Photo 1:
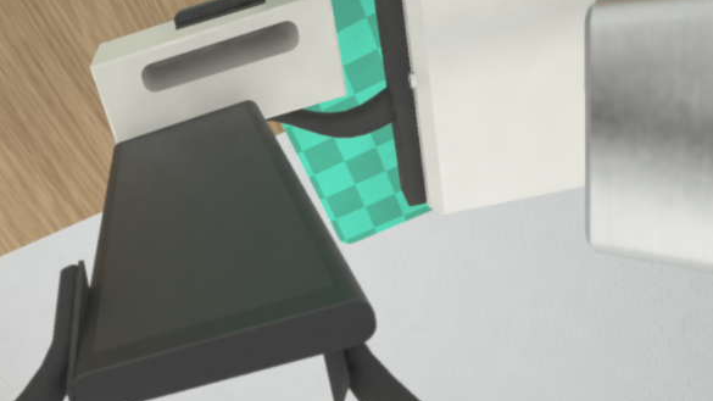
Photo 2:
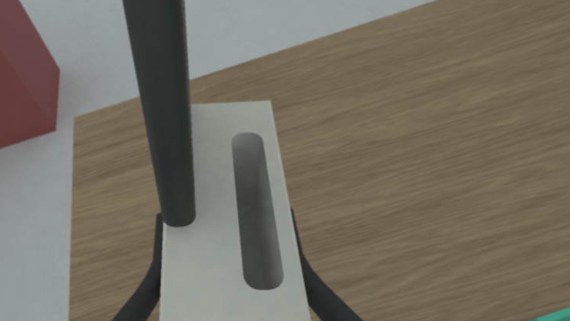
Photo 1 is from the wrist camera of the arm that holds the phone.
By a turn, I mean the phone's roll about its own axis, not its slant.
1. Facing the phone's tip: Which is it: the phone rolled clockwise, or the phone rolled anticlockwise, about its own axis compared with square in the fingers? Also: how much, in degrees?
15 deg clockwise
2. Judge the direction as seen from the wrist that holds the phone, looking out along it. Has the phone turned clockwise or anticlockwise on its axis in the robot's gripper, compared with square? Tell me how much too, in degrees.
15 deg anticlockwise
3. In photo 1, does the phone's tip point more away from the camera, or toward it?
Away
